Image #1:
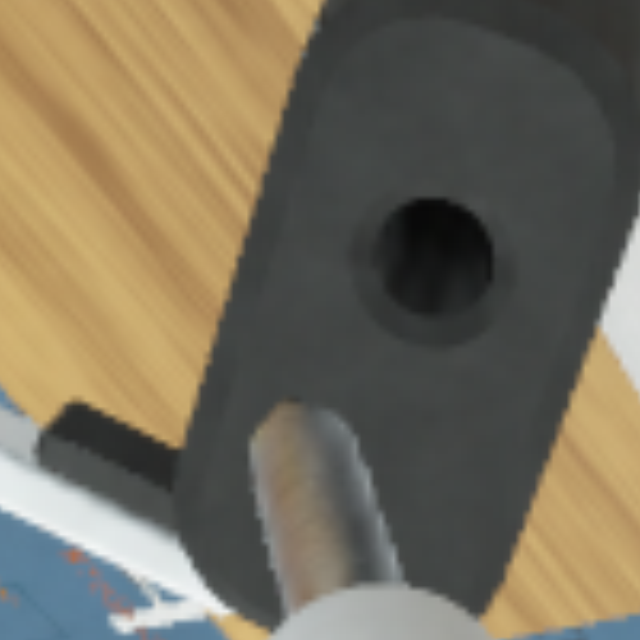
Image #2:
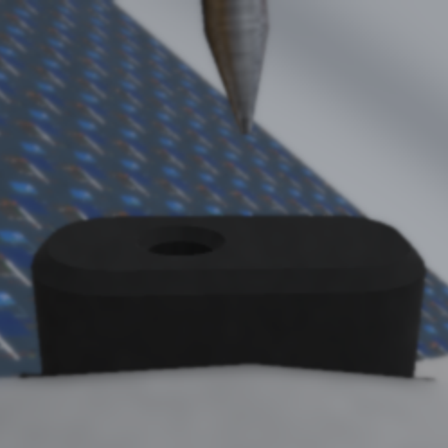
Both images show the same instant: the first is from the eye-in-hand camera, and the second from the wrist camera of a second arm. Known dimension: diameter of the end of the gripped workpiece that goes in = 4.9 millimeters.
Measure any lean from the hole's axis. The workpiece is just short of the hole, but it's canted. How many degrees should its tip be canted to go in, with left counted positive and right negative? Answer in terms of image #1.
-11°
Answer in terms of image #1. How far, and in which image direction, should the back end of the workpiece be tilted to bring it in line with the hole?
11° to the left
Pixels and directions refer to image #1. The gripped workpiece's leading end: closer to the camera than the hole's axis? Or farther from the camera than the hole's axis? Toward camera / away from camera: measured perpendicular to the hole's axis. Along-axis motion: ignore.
Farther
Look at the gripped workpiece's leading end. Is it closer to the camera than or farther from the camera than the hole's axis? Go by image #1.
Farther
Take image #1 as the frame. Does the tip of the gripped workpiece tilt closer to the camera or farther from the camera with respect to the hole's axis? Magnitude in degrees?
Farther, 5°
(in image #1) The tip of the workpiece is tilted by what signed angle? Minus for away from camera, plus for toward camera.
-5°
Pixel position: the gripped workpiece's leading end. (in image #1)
[288, 406]
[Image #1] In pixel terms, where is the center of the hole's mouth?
[432, 265]
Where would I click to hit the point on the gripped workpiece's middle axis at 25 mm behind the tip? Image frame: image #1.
[348, 610]
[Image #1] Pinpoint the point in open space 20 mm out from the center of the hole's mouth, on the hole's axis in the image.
[397, 414]
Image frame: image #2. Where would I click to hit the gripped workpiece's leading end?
[246, 134]
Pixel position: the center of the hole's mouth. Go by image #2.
[179, 240]
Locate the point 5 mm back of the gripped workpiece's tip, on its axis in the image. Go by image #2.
[239, 65]
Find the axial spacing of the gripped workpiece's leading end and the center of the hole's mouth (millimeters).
9.9 mm
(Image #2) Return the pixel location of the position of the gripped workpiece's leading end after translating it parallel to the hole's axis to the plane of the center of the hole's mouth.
[244, 257]
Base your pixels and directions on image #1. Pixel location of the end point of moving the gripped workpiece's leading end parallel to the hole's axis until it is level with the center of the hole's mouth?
[311, 334]
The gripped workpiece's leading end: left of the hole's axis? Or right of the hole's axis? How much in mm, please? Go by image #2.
Right, 5.4 mm
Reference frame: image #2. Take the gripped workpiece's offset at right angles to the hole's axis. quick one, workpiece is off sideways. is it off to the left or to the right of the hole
to the right
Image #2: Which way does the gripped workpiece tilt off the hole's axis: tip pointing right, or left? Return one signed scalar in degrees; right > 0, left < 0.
6
